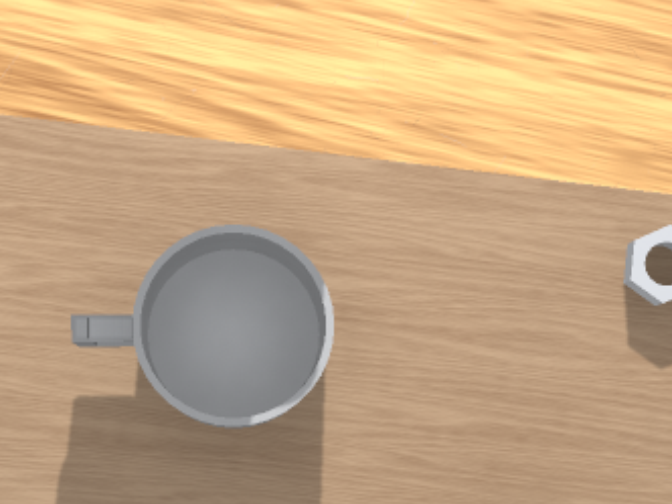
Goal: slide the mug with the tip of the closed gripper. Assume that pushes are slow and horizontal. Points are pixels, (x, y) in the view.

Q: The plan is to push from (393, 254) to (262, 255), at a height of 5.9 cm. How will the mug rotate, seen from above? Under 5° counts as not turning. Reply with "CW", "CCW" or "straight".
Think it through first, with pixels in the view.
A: In the view, it goes mostly left.
The center of mass is at (221, 331). Projected to the push's height, it's at (220, 327).
The push's line passes above the center of mass.
Pushing left, above the center of mass, turns it counterclockwise.
Answer: CCW
